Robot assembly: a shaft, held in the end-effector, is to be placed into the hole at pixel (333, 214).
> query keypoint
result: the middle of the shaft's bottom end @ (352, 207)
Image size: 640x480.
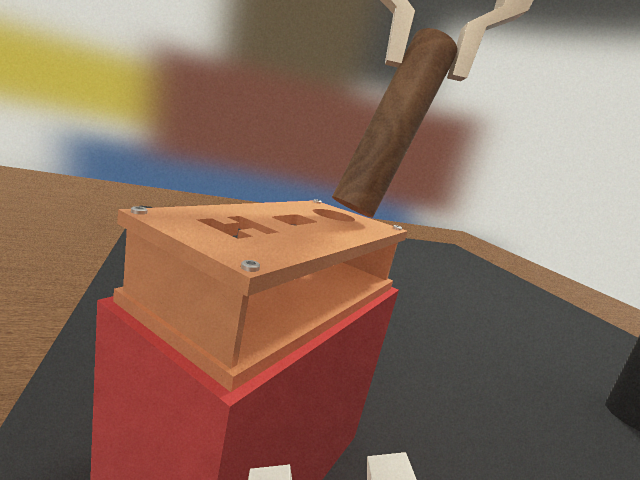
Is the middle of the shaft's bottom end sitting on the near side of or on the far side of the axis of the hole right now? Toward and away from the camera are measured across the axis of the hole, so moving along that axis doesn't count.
near side
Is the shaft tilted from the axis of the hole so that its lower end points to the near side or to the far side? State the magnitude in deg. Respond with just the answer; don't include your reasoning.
near side, 15.5°
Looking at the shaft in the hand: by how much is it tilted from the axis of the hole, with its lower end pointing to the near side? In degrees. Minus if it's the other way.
15.5
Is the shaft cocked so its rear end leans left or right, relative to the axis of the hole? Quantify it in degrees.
right, 13.8°
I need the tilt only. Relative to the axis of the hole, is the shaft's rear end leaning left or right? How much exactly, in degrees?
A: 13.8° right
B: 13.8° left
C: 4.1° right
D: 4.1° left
A
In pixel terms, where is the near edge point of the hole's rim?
(332, 219)
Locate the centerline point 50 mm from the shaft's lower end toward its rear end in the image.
(390, 133)
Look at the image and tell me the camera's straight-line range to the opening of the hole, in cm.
22.3 cm
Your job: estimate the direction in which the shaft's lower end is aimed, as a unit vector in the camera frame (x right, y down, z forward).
[-0.46, 0.89, 0.01]
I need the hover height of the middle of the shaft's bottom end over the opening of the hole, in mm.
9.4 mm
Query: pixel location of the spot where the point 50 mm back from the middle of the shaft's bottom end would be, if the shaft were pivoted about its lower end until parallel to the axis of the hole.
(373, 121)
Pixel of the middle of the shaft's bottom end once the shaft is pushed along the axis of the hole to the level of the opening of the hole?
(348, 222)
